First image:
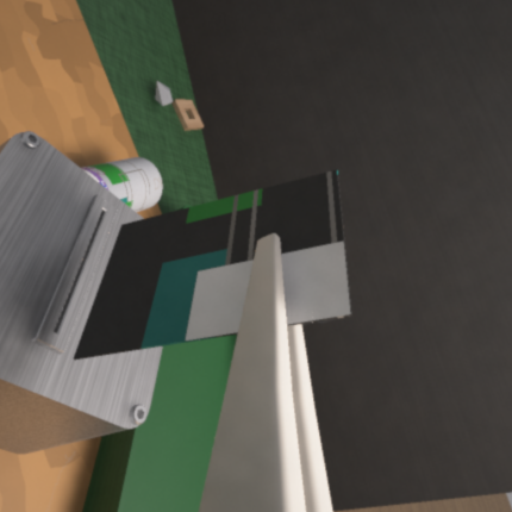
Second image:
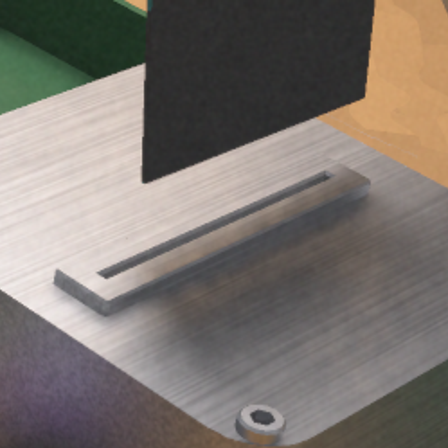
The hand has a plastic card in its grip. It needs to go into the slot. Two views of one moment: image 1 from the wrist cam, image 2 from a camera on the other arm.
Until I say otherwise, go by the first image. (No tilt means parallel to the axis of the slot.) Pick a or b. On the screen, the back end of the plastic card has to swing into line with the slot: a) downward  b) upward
b
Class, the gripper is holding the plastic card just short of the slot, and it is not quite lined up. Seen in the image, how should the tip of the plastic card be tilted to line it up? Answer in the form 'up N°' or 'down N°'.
down 10°
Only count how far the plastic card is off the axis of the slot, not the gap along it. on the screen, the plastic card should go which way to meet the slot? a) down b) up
b
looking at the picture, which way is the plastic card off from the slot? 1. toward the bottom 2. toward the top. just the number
1
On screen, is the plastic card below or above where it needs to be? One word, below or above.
below
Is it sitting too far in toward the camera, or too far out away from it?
Too far in toward the camera
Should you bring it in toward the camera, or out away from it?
Out away from it
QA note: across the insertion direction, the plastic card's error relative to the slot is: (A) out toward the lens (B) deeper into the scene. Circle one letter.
A
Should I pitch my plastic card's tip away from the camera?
Yes.
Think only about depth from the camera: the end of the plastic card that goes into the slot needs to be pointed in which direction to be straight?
Away from the camera
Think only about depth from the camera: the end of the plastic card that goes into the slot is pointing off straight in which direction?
Toward the camera
